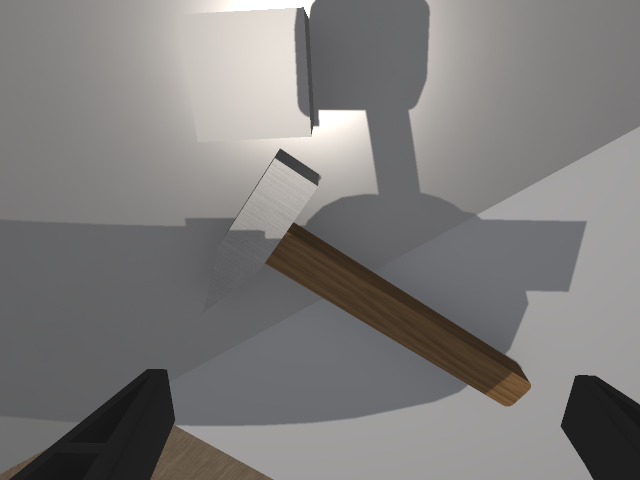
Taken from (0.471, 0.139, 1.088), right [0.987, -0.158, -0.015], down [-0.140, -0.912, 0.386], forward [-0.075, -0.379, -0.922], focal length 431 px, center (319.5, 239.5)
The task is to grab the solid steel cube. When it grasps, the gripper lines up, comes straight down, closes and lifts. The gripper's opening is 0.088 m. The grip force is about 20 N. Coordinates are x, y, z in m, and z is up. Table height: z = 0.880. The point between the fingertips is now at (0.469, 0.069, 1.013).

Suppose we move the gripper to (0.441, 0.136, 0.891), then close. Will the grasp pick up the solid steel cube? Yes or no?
Yes

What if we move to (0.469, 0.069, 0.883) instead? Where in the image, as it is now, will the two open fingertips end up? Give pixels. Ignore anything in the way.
(257, 209) and (433, 210)

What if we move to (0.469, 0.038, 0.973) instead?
(237, 380) and (499, 384)

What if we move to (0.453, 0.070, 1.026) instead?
(65, 451) and (513, 458)

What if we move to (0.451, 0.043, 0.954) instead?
(196, 340) and (430, 344)

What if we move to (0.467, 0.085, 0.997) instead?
(162, 299) and (525, 303)

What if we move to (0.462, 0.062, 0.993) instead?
(179, 366) and (501, 371)
